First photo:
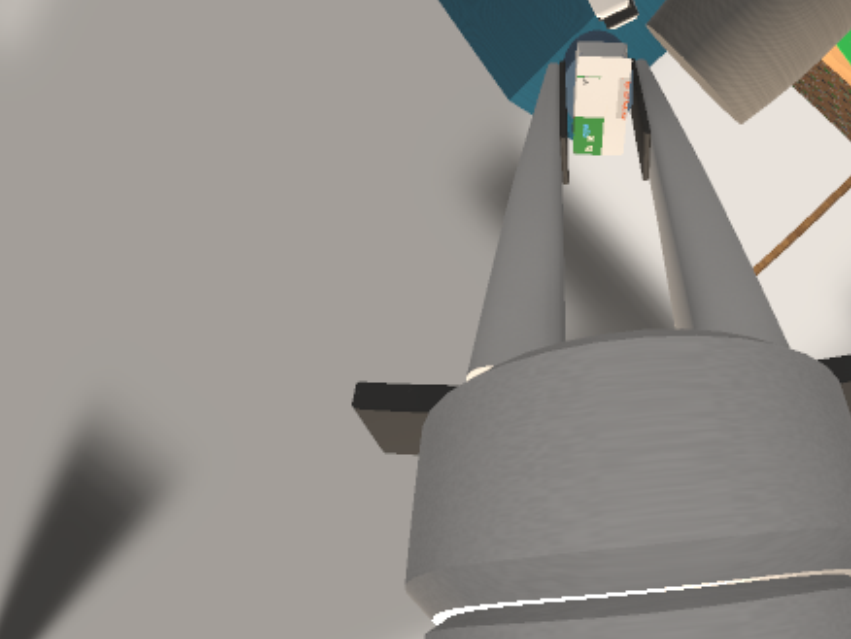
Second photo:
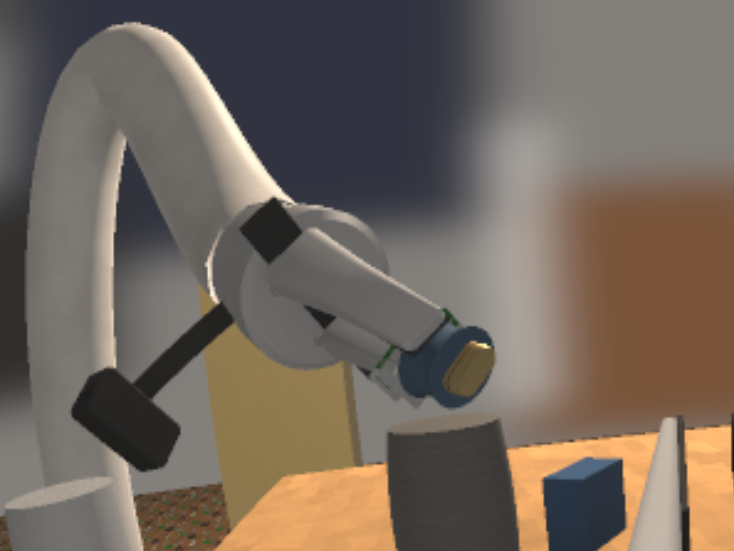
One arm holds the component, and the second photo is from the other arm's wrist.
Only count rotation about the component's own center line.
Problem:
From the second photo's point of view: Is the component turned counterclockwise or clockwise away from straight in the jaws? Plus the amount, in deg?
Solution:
counterclockwise, 5.0°
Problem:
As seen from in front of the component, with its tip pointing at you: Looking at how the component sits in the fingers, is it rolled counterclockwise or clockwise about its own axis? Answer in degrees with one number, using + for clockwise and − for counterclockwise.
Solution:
-5.0
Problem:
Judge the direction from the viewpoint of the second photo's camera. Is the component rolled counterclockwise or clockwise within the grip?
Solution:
counterclockwise
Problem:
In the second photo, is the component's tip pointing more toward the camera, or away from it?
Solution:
toward
